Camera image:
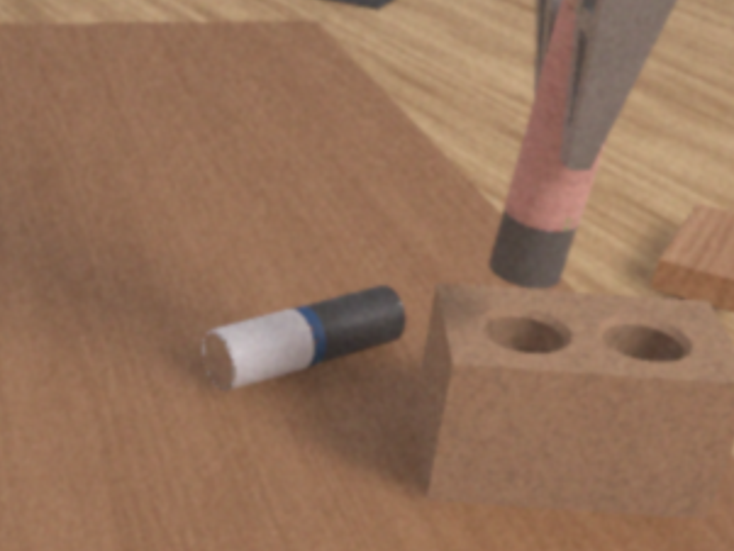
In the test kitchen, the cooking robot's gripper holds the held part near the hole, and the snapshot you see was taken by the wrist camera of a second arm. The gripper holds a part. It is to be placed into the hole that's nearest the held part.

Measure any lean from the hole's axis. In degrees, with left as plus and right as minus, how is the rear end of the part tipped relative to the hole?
-3.8°
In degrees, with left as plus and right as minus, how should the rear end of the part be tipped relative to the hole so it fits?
+3.8°
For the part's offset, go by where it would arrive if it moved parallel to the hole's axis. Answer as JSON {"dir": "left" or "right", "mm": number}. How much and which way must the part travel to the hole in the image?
{"dir": "right", "mm": 3}
